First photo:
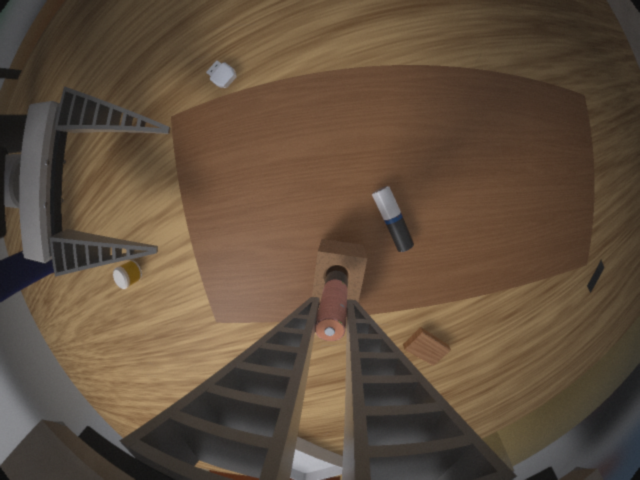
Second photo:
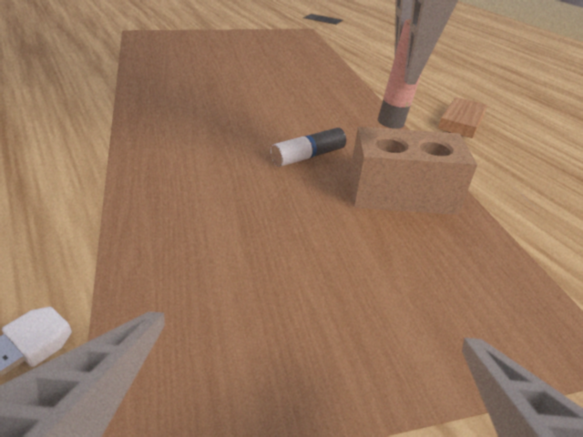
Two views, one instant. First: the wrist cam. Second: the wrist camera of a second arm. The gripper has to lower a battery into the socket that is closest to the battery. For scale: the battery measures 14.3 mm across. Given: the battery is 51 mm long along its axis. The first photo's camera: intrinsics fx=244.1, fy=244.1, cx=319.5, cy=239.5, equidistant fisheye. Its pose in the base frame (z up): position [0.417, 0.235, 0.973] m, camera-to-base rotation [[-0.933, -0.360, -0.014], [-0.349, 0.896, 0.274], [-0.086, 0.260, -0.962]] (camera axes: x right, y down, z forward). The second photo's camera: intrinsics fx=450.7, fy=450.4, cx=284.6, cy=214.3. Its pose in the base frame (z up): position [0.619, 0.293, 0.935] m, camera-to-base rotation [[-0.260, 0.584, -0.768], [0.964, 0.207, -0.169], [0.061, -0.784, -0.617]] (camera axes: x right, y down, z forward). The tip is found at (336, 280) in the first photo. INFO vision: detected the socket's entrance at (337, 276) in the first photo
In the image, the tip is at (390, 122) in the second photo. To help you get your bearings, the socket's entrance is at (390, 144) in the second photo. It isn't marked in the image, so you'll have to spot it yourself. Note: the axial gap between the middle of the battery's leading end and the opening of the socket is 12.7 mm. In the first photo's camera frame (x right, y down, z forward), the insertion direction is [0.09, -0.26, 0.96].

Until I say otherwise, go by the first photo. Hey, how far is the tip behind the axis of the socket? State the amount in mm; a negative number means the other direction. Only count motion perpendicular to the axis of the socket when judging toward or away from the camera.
-2.8
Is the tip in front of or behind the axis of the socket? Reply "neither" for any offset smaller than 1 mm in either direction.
In front
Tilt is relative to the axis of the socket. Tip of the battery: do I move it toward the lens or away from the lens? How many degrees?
Away from the lens, 3°
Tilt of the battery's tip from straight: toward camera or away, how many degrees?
Toward, 3°
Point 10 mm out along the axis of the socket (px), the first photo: (336, 282)
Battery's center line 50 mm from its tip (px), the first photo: (329, 330)
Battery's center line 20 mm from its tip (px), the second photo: (401, 86)
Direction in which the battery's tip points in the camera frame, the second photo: [-0.12, 0.76, 0.64]
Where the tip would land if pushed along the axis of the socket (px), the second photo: (385, 144)
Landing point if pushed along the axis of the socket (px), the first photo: (337, 272)
